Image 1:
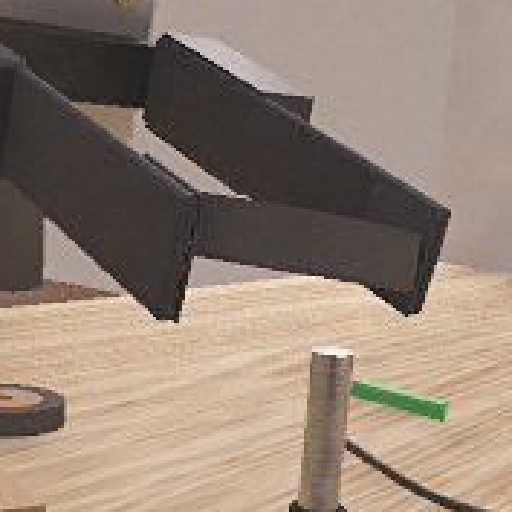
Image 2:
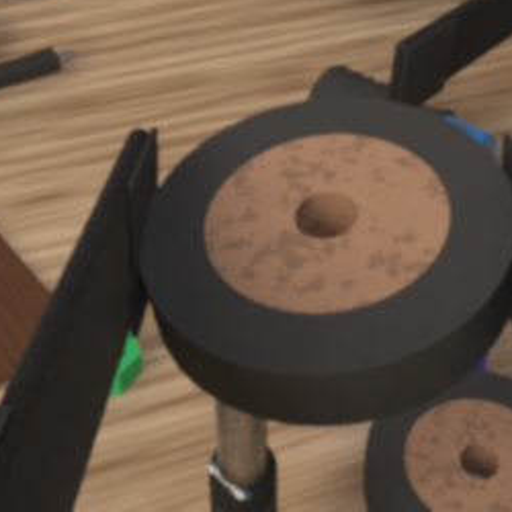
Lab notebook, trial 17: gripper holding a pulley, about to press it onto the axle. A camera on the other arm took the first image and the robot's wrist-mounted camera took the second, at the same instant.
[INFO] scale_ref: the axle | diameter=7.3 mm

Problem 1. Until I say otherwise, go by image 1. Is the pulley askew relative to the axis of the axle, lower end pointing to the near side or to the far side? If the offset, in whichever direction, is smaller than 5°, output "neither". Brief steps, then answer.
If it were straight, the pulley would be seen about 83° from end-on
It's seen about 90° from end-on
Its top leans 90 - 83 = 7° to the far side, so its lower end points to the near side
=> near side
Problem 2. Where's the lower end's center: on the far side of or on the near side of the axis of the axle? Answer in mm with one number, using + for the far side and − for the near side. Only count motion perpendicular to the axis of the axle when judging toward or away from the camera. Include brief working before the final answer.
Image 1: lower end at [274, 269], axle at [332, 351]
Image 2: lower end at [334, 268], axle at [239, 332]
Let g be the gap along the axis, d the offset away from image 1's camera, and s the offset to the right in image 1
s ≈ -10.7 mm
In image 1 it looks 12.2 mm out along the axis: 0.98 g + 0.18 d = 12.2
In image 2 it looks 11.9 mm across the axis (right is positive): -0.68 d - 0.73 s = 11.9
Solving: g = 13.6 mm, d = -6.0 mm
=> -6.0
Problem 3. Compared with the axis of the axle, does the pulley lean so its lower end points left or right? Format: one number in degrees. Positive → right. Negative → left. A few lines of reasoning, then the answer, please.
Lower end at [274, 269]
10 mm back along its center line: [284, 206]
If it were straight, that would be at [279, 206]
The difference has a component of 4.5 px right
At about 6.3 px/mm, that's 4.5 / 6.3 = 0.7 mm
Its top leans asin(0.7 / 10) = 4° that way, so its lower end points left
=> -4
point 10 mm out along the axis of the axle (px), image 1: [338, 292]
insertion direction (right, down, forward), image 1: [-0.11, 0.97, 0.23]
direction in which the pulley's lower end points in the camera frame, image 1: [-0.17, 0.98, 0.11]
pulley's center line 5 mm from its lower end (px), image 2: [329, 240]
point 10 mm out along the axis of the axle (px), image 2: [237, 277]
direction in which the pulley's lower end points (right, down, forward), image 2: [0.11, 0.84, 0.54]
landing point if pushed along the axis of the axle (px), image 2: [331, 345]
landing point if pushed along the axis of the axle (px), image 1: [267, 351]
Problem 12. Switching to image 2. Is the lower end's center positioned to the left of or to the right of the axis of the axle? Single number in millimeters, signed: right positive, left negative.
12.1
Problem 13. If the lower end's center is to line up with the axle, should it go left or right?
left
